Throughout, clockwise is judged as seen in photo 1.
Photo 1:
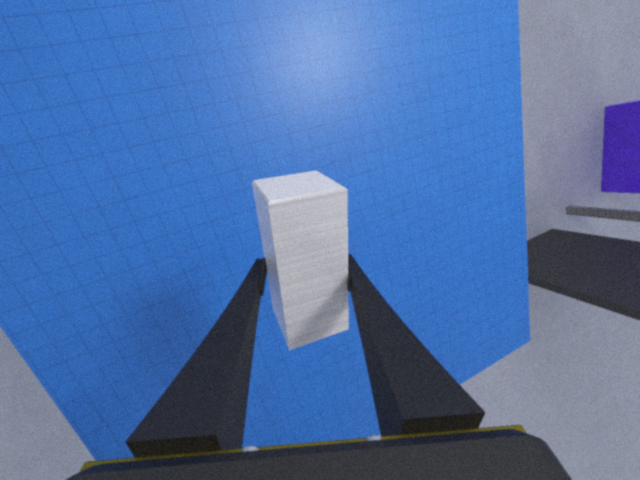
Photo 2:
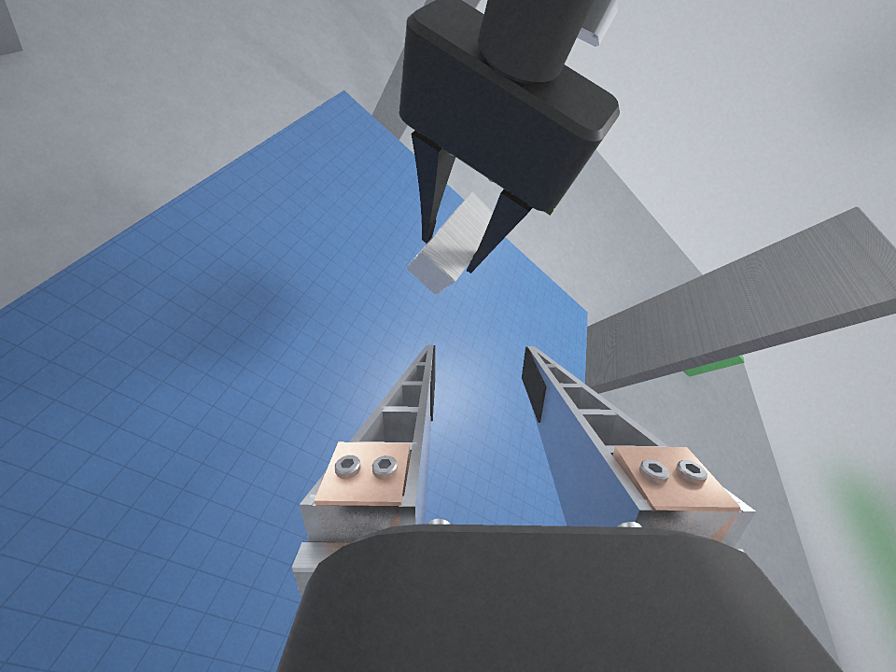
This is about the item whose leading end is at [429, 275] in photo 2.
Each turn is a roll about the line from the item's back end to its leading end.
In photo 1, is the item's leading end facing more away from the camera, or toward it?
away

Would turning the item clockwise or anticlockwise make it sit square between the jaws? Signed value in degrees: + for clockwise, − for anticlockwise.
18

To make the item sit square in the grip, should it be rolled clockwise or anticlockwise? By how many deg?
clockwise, 18 degrees
